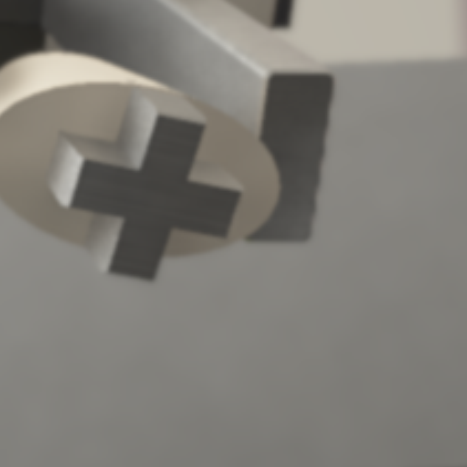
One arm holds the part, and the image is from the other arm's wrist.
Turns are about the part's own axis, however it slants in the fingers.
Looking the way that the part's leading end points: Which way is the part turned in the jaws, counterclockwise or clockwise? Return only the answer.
Counterclockwise
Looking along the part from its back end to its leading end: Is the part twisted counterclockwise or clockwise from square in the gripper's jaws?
Counterclockwise
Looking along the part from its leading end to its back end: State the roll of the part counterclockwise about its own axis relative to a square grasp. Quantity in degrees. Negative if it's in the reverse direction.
-11
